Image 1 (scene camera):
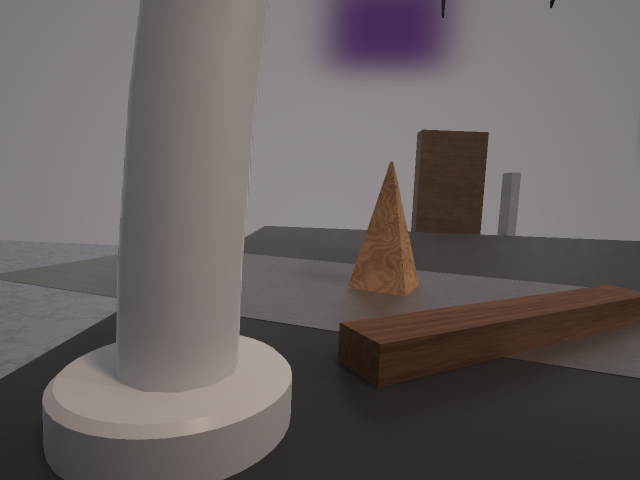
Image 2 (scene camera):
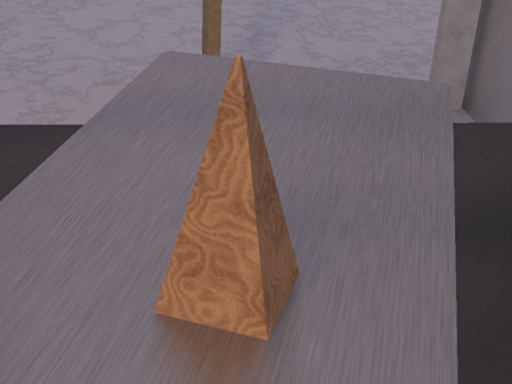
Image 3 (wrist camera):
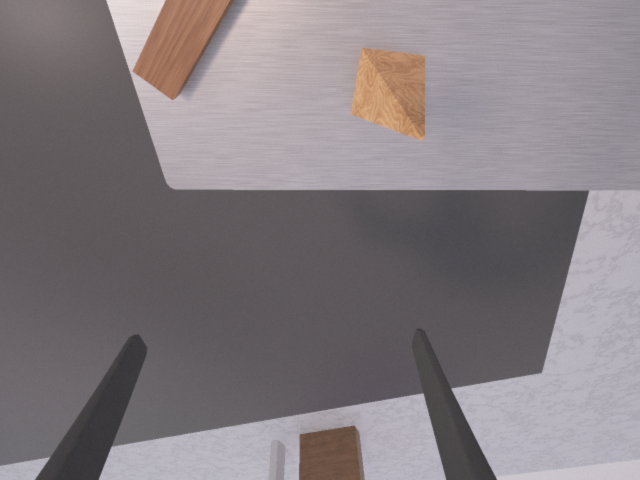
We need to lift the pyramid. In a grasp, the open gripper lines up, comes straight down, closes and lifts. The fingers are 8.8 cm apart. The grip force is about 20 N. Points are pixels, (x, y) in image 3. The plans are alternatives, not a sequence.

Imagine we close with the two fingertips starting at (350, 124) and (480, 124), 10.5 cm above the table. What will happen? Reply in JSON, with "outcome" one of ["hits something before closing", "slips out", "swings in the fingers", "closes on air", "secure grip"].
{"outcome": "secure grip"}

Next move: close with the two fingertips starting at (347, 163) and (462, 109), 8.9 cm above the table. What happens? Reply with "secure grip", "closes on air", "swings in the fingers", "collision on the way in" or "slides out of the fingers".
slides out of the fingers

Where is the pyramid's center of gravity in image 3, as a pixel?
(392, 96)

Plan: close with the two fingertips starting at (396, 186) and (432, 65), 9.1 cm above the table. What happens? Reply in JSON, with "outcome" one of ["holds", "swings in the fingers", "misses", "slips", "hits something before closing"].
{"outcome": "holds"}

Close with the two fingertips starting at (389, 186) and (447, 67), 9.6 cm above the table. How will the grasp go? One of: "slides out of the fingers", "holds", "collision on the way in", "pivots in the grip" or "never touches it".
holds

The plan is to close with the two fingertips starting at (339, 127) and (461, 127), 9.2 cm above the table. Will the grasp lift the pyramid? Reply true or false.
true

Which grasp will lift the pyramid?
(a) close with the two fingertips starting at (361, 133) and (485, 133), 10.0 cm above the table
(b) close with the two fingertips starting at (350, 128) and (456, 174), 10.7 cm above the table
(a)
